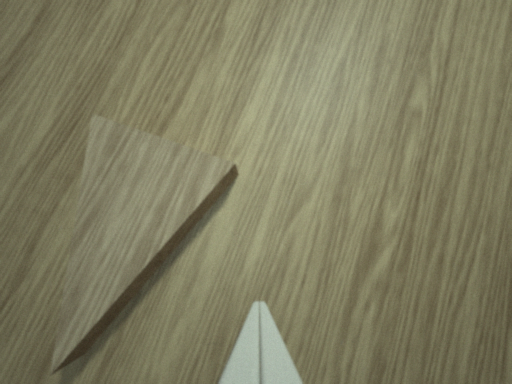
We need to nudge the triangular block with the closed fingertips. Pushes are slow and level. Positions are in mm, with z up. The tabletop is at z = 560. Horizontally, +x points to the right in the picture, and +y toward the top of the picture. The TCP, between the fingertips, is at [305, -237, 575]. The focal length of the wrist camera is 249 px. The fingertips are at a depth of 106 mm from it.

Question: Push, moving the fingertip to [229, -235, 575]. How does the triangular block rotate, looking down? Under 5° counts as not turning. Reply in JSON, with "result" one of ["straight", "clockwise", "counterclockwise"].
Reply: {"result": "clockwise"}

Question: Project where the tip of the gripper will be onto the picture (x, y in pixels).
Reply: [83, 299]

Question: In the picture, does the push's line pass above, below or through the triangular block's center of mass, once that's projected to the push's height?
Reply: Below it

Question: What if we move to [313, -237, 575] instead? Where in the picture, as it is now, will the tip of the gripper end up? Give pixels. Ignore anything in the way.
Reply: [278, 304]
